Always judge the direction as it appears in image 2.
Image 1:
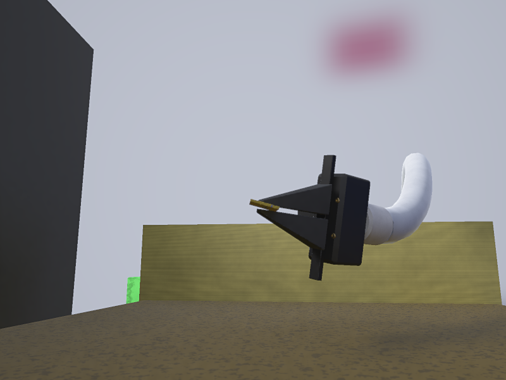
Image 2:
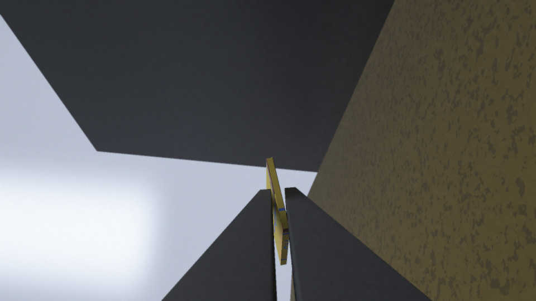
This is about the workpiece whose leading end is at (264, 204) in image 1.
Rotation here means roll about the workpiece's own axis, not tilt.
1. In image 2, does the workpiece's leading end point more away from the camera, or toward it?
Away
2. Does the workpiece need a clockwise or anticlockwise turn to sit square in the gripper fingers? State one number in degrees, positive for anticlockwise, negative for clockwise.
-8
